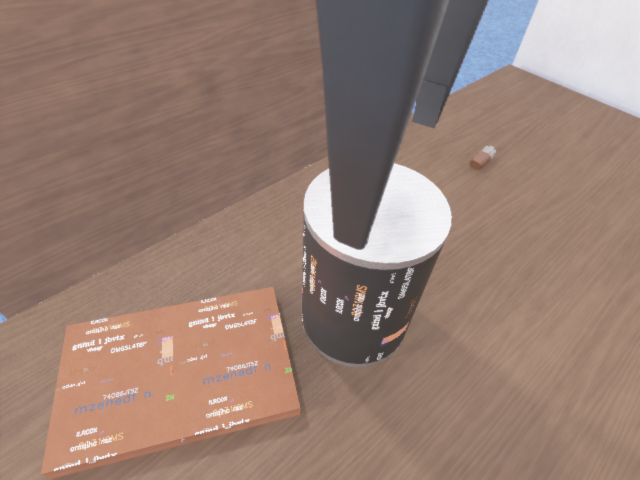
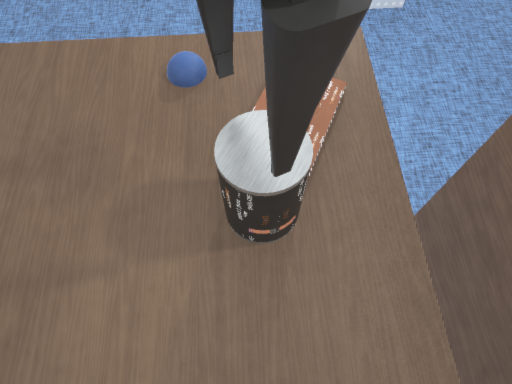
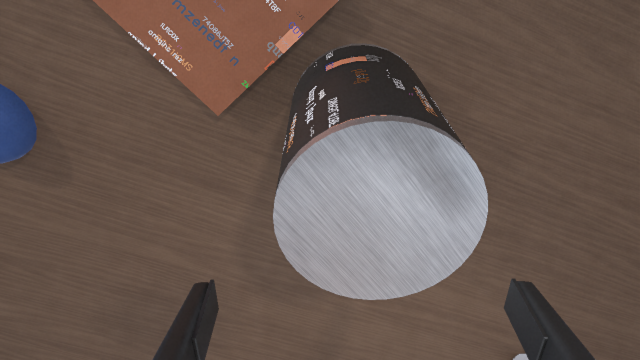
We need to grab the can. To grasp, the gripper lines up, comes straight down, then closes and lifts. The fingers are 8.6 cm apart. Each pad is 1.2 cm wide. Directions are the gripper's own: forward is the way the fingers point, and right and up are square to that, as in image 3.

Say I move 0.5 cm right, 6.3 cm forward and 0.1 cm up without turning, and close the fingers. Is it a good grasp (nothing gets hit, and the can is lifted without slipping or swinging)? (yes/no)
yes
